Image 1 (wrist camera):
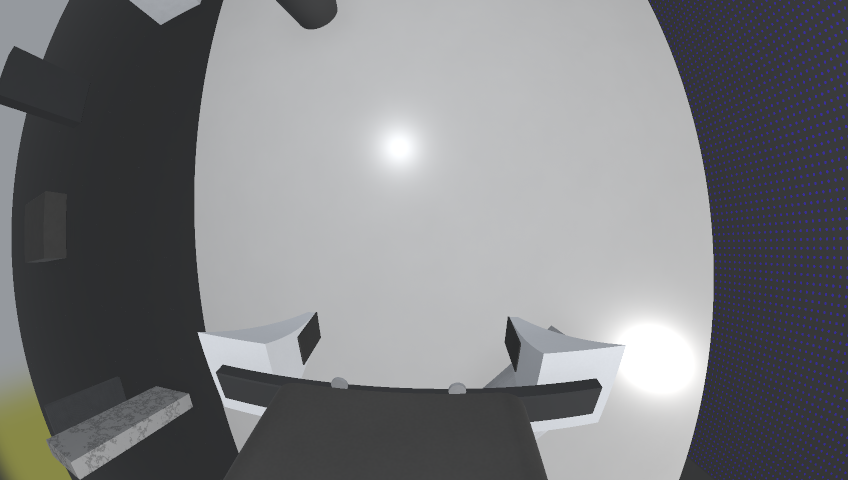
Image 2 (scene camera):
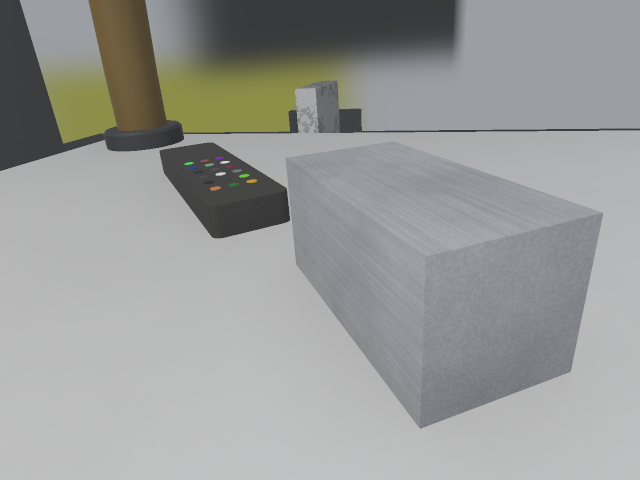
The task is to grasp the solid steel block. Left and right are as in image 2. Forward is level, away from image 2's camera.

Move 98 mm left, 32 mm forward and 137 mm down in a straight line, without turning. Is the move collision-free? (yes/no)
no
